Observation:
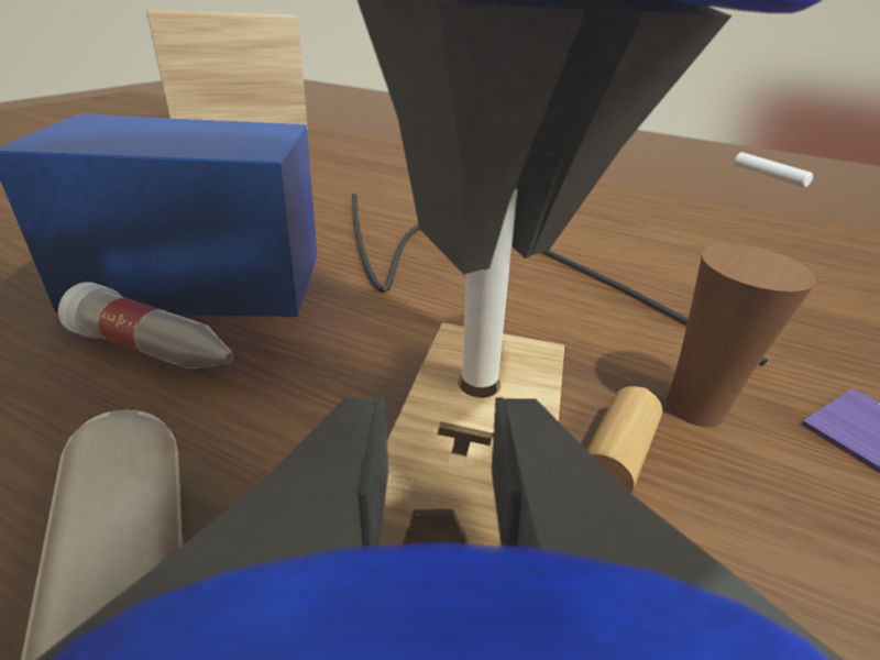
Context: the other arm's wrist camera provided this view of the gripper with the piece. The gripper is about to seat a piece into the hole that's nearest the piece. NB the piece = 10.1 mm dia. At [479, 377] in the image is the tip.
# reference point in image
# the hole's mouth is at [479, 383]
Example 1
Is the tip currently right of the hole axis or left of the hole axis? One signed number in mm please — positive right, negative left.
0.0

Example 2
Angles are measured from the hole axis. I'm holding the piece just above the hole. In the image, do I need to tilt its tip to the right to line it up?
No

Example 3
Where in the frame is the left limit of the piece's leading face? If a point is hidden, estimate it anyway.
[465, 375]

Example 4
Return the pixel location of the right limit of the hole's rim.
[497, 386]

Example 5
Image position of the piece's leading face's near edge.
[478, 387]

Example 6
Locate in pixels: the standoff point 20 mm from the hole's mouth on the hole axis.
[486, 323]

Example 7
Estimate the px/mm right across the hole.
3.6

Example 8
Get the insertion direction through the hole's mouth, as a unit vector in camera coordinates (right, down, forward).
[-0.06, 0.83, 0.55]

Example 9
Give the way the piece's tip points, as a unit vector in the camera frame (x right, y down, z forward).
[-0.01, 0.81, 0.59]

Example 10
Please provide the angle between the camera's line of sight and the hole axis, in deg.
51.0

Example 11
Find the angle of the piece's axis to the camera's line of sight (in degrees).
49.2

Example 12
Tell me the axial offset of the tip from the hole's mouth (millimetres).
2.2

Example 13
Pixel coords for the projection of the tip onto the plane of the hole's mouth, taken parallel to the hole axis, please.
[479, 383]

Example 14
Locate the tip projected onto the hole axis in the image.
[479, 377]

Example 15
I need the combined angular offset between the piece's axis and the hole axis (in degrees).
3.4
